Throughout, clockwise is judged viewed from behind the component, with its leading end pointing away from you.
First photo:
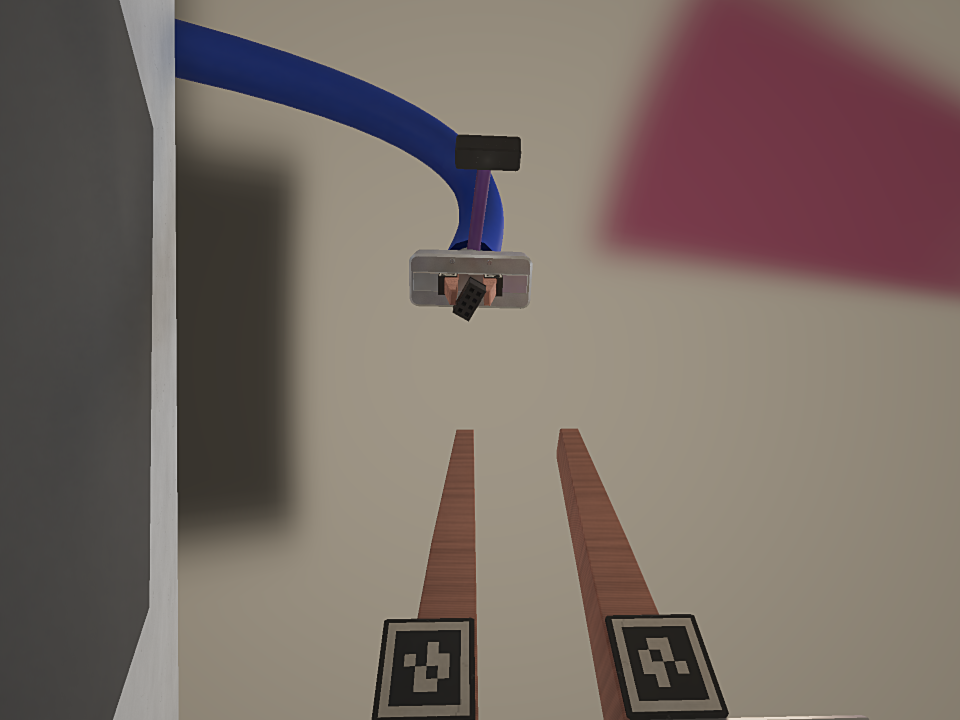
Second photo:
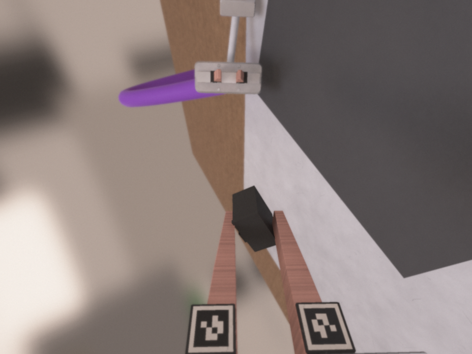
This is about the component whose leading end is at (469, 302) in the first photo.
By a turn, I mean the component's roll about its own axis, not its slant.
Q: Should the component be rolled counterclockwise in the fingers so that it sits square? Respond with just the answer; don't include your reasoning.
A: no

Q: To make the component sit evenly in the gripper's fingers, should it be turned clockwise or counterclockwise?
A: clockwise
